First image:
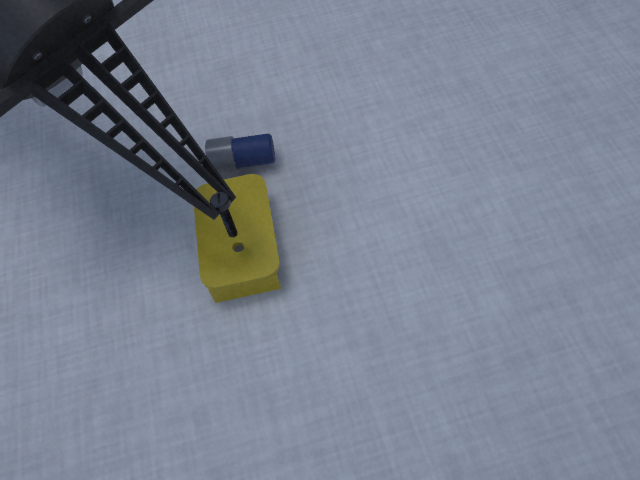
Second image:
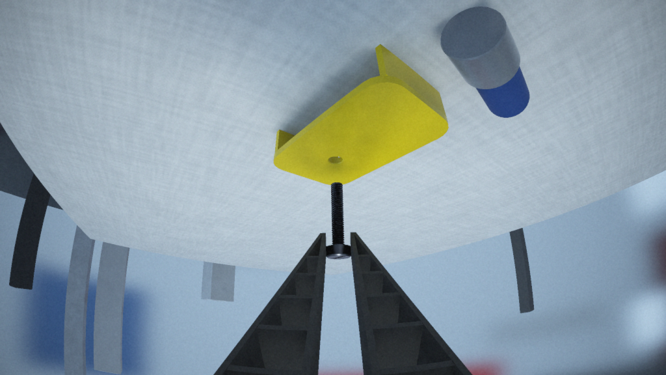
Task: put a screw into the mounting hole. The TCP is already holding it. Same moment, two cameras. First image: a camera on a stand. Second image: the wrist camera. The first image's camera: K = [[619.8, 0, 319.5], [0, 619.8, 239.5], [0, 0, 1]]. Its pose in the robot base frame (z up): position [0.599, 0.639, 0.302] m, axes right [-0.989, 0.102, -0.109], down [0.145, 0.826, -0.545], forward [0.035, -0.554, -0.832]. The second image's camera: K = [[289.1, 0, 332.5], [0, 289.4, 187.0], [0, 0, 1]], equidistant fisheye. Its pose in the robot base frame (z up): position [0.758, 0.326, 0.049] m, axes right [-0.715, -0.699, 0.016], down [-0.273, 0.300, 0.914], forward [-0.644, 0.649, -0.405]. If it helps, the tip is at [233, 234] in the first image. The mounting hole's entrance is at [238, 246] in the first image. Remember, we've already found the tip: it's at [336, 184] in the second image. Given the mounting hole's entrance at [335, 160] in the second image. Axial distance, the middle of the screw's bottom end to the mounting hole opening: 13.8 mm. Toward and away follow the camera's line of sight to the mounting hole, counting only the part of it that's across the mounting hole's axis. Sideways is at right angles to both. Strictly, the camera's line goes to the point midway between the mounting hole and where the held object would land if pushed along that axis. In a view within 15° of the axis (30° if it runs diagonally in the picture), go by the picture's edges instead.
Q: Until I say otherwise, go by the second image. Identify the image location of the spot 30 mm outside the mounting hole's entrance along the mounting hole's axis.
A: [336, 216]

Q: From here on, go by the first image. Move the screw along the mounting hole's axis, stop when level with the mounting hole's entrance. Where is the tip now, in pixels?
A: [238, 245]

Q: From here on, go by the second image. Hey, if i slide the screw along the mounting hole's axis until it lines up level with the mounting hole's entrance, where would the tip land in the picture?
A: [336, 159]

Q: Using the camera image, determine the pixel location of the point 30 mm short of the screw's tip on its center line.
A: [338, 244]

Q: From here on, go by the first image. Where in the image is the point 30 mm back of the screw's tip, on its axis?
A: [221, 205]

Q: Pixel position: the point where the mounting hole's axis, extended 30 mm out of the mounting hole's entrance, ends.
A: [227, 219]

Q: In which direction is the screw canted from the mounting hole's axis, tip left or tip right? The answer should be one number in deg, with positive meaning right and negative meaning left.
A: 0

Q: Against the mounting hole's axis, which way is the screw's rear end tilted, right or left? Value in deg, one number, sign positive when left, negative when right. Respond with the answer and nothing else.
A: 0
